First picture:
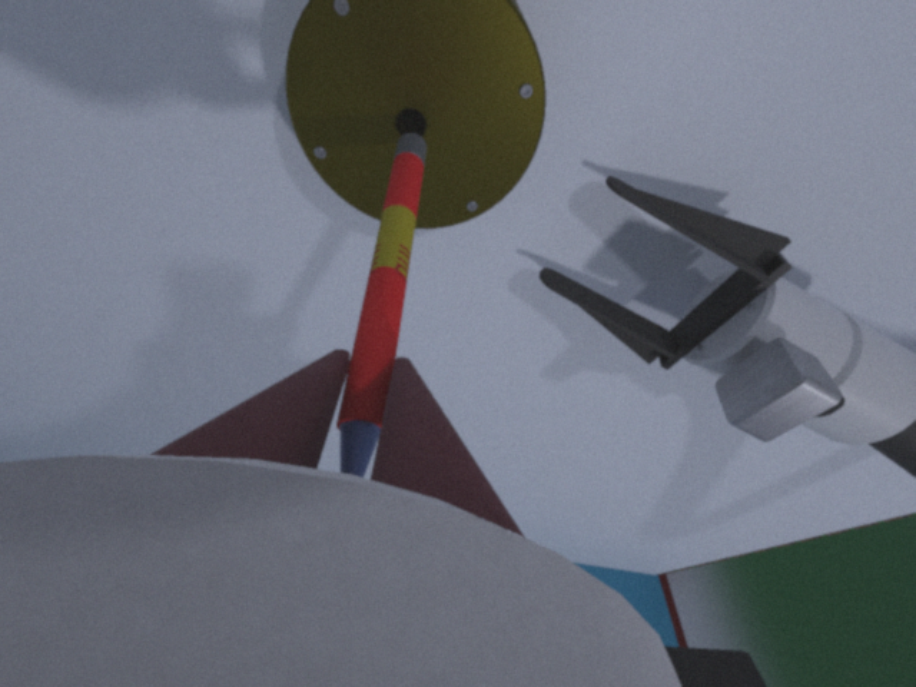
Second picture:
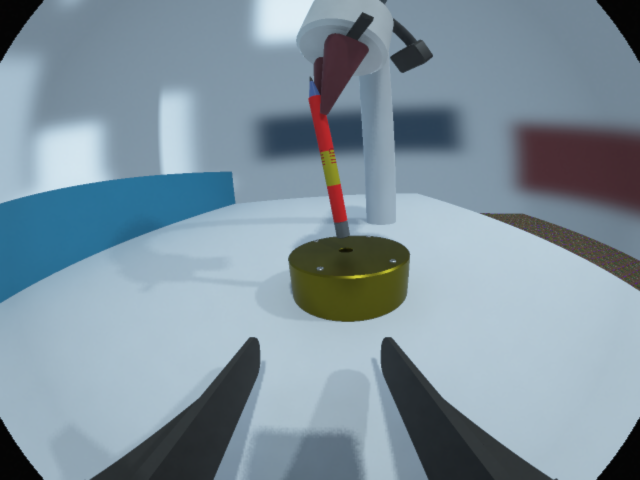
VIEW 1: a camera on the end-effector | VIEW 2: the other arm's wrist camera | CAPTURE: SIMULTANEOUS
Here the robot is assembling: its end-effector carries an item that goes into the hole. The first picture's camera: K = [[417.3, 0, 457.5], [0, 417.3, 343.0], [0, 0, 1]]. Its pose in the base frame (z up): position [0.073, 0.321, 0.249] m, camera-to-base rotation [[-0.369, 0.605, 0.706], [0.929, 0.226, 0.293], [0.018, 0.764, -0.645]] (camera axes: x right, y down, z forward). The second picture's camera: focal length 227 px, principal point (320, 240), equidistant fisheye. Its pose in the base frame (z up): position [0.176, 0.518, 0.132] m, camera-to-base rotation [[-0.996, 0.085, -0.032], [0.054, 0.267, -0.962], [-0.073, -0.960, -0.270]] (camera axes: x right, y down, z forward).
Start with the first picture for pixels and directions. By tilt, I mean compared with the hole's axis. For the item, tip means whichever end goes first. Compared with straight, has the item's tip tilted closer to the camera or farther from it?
Closer to the camera.
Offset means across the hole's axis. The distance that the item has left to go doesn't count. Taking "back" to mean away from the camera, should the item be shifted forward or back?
forward
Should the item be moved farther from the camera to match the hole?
No
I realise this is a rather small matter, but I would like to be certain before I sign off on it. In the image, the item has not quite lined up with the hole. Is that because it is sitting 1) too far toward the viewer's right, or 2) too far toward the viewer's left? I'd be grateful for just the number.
1
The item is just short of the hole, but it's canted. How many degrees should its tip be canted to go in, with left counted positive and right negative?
+2°
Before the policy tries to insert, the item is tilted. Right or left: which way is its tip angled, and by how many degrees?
Right, 2 degrees
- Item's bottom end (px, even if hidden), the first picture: (412, 145)
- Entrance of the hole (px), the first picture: (410, 125)
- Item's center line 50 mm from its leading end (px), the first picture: (396, 231)
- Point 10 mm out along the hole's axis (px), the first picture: (409, 136)
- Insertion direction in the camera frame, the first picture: [-0.02, -0.76, 0.65]
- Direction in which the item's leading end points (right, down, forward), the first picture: [0.04, -0.83, 0.55]
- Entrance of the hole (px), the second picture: (346, 250)
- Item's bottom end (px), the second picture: (343, 236)
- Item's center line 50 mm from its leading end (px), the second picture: (332, 177)
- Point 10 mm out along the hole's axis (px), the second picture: (345, 238)
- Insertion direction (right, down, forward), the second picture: [0.07, 0.96, 0.27]
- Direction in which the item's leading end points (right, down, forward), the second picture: [0.20, 0.95, 0.26]
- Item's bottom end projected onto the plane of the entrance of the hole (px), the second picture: (344, 250)
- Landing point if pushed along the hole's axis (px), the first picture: (413, 131)
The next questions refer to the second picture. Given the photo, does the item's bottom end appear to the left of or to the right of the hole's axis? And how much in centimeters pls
Left, 0.17 cm
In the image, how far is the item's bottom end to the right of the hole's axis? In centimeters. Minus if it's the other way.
-0.17
